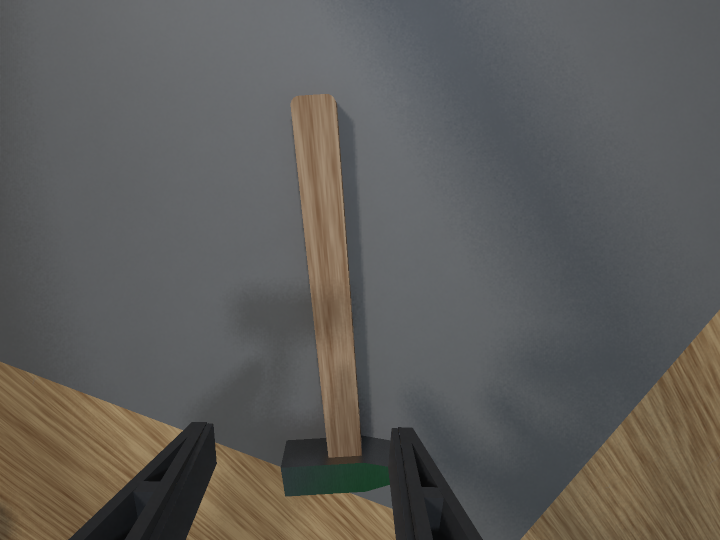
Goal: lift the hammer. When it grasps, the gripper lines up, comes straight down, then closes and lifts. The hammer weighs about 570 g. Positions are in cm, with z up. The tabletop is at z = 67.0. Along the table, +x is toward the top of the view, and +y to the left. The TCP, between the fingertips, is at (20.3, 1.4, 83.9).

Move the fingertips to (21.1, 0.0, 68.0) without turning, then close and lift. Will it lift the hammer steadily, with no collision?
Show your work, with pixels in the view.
Open fingertips: (316, 249) and (390, 252)
Their height above the table: 1.0 cm
Way in: a finger hits the hammer at (312, 264).
Answer: No.

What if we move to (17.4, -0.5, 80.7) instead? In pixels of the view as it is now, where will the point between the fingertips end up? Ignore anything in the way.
(368, 444)

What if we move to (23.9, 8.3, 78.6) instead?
(125, 261)

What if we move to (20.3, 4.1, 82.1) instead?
(226, 402)

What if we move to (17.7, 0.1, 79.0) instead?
(353, 406)

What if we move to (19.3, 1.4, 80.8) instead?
(314, 401)

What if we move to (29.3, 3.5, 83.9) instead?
(176, 80)
